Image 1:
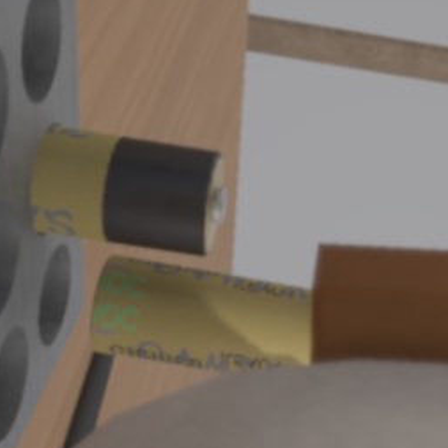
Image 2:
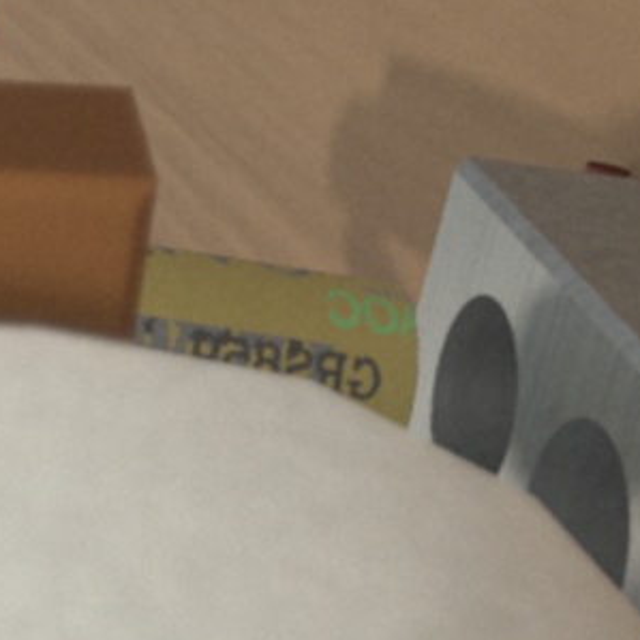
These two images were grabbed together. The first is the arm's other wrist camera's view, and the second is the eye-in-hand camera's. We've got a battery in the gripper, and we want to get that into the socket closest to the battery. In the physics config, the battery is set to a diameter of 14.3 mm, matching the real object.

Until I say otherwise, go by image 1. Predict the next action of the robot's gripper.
It's lined up and straight, so guide it straight in.
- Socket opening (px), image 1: (55, 295)
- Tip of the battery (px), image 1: (102, 302)
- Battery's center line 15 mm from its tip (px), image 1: (205, 320)
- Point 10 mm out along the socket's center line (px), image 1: (125, 305)
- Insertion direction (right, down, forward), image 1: [-0.99, -0.15, -0.06]
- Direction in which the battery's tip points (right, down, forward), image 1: [-0.98, -0.17, -0.08]
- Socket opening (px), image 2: (472, 399)
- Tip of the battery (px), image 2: (381, 384)
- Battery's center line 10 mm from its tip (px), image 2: (244, 363)
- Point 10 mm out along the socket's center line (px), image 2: (335, 381)
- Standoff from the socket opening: 6.7 mm
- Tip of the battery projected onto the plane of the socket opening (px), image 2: (472, 396)
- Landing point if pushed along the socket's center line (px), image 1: (55, 295)
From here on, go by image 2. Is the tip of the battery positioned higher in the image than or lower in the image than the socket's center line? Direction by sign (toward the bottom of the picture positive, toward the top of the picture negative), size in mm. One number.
-0.2
